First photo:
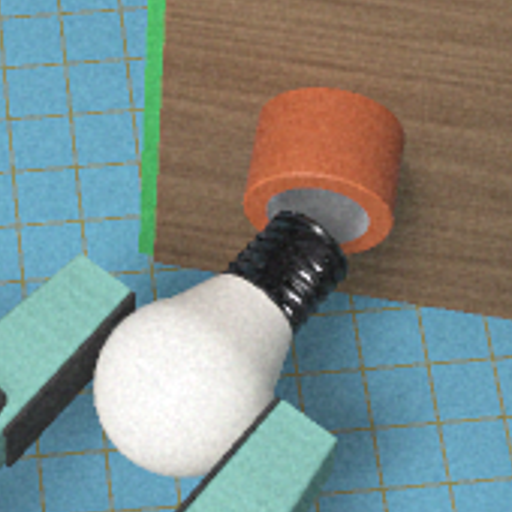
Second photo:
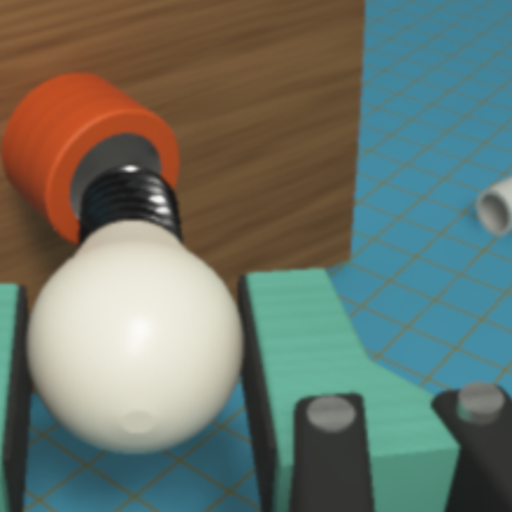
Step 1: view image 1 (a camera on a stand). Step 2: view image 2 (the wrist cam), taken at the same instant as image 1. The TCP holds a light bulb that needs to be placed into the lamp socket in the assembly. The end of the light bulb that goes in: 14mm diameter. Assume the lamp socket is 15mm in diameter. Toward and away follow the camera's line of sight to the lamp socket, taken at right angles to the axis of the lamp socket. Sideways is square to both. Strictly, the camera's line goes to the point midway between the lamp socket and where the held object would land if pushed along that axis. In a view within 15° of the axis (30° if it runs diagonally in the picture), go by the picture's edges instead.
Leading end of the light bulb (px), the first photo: (312, 243)
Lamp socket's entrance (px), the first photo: (317, 216)
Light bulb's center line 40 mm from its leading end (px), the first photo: (137, 439)
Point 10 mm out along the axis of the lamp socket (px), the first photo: (307, 275)
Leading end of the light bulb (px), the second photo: (128, 205)
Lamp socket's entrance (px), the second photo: (116, 181)
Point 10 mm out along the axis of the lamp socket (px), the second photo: (153, 213)
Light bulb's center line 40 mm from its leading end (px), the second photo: (137, 407)
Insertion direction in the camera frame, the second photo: [-0.49, -0.34, 0.80]
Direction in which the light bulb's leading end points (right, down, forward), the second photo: [0.00, -0.45, 0.89]
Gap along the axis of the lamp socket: 3.3 mm
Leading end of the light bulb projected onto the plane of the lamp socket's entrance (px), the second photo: (116, 195)
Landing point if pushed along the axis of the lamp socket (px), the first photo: (315, 224)
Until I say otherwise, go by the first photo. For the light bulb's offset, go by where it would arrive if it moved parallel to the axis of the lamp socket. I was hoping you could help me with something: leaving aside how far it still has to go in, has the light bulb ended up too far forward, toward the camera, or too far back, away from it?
back
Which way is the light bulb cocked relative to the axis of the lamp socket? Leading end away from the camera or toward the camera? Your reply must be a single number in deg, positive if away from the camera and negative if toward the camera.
-2
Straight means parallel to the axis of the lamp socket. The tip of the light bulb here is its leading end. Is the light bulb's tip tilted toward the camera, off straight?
Yes.
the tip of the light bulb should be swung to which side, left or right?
left
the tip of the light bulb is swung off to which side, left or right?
right
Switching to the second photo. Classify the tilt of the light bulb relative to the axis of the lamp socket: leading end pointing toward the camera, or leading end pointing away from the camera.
Away
